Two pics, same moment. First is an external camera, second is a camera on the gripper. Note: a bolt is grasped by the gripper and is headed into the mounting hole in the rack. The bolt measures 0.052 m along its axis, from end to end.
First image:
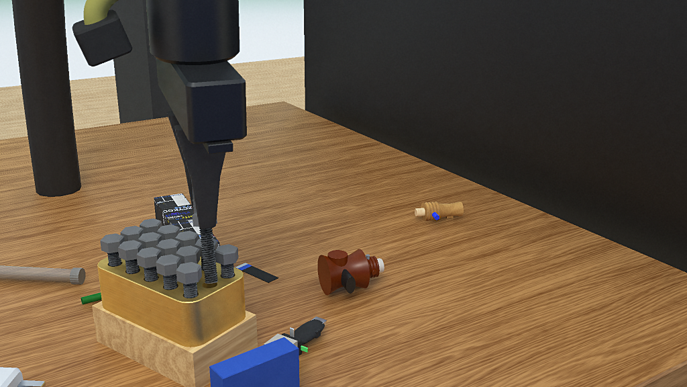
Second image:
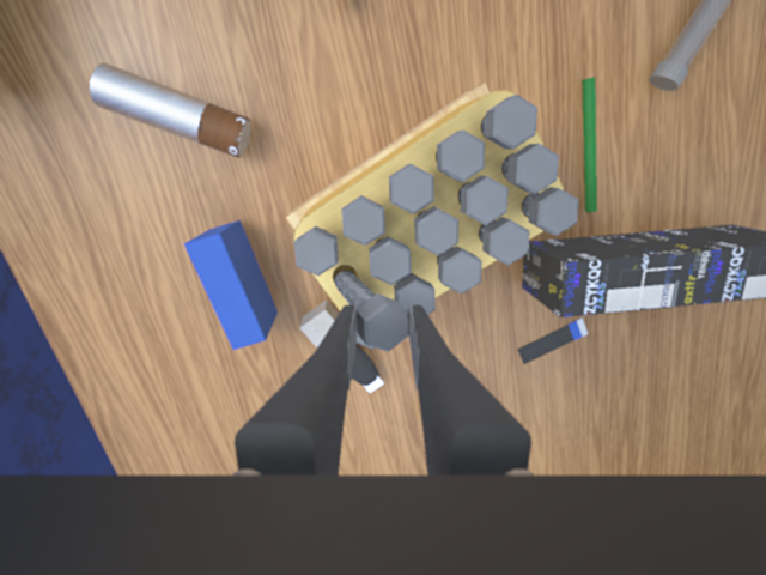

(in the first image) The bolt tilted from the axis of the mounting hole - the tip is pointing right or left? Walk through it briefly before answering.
Tip at (211, 282)
30 mm back along its center line: (207, 242)
If it were straight, that would be at (209, 245)
The difference has a component of 1.7 px left
At about 1.39 px/mm, that's 1.7 / 1.39 = 1.2 mm
Its back end leans asin(1.2 / 30) = 2° that way, so its tip points right
So: Right
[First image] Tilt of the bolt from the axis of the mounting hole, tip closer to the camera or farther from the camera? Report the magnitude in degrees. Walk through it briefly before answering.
Tip at (211, 282)
30 mm back along its center line: (207, 242)
If it were straight, that would be at (209, 245)
The difference has a component of 4.5 px farther from the camera
At about 0.56 px/mm, that's 4.5 / 0.56 = 8.0 mm
Its back end leans asin(8.0 / 30) = 15° that way, so its tip points closer to the camera
So: 15 degrees closer
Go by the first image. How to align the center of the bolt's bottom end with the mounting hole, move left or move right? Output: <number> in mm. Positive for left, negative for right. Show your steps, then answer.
Tip at (211, 282), mounting hole at (209, 284)
Gap along the axis ≈ 1.8 mm
Pushed straight in, it lands at (211, 284)
Its miss has a component of 2.0 px right
Scale that way ≈ 1.37 px/mm
Offset = 2.0 / 1.37 = 1.5 mm
So: 1.5
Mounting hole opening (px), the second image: (345, 276)
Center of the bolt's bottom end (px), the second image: (345, 281)
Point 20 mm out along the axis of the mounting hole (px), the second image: (344, 291)
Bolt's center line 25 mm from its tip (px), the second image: (362, 300)
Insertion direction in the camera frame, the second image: [-0.08, -0.32, 0.94]
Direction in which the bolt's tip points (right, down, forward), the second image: [-0.35, -0.31, 0.88]
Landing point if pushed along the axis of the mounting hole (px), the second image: (345, 279)
